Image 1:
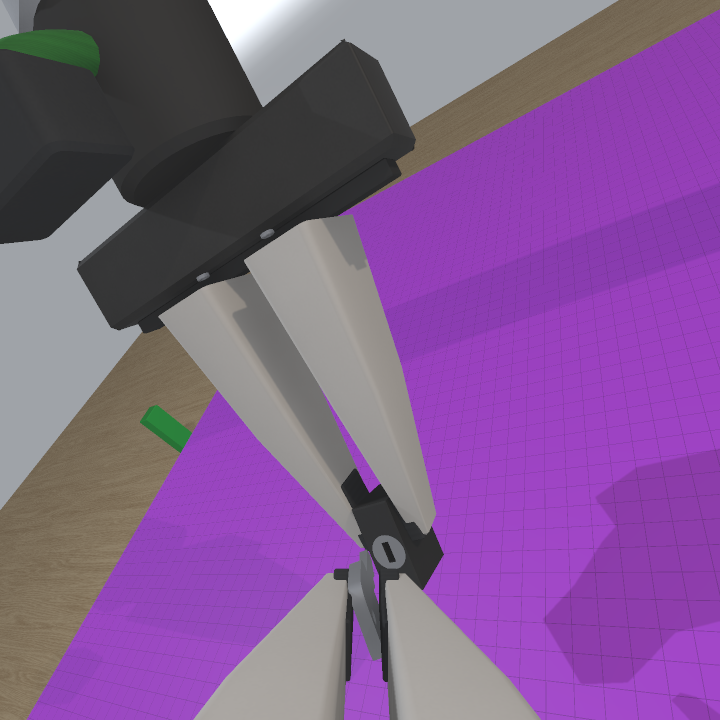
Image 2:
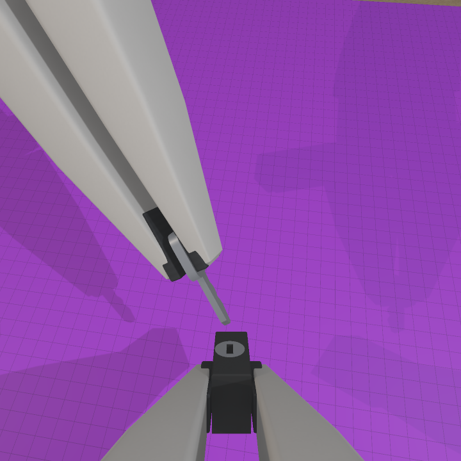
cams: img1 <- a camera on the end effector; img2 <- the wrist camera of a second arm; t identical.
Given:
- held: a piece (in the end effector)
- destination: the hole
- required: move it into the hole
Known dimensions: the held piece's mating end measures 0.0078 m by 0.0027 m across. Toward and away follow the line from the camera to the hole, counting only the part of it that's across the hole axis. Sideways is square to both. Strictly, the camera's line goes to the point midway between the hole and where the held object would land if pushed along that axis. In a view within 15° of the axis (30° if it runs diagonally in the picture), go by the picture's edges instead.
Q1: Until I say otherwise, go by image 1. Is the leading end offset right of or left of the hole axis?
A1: left
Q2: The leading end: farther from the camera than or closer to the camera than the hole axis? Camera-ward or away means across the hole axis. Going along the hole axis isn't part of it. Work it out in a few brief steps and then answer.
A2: Image 1: leading end at (367, 558), hole at (388, 552)
Image 2: leading end at (227, 323), hole at (229, 348)
Let g be the gap along the axis, d the offset away from image 1's camera, and s the offset to the right in image 1
s ≈ -4.7 mm
In image 1 it looks 6.6 mm out along the axis: 0.62 g + 0.79 d + 0.01 s = 6.6
In image 2 it looks -0.9 mm across the axis (right is positive): 0.86 d - 0.51 s = -0.9
Solving: g = 15.6 mm, d = -3.8 mm
Final answer: closer
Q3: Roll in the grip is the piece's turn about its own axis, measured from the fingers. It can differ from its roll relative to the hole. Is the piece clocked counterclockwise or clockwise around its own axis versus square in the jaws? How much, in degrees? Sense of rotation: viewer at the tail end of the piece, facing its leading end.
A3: counterclockwise, 20°
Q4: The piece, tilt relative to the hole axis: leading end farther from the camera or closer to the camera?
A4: farther
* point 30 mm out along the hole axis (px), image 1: (353, 597)
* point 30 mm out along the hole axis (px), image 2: (229, 287)
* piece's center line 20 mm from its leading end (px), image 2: (205, 283)
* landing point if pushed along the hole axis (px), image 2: (227, 356)
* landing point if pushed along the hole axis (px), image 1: (384, 537)
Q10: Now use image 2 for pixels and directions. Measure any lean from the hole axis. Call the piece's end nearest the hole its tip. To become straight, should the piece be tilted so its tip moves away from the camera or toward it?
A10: It should be tilted so its tip moves away from the camera.
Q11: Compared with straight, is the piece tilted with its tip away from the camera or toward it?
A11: It's tilted with its tip toward the camera.
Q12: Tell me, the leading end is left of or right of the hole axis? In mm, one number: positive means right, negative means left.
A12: -0.9
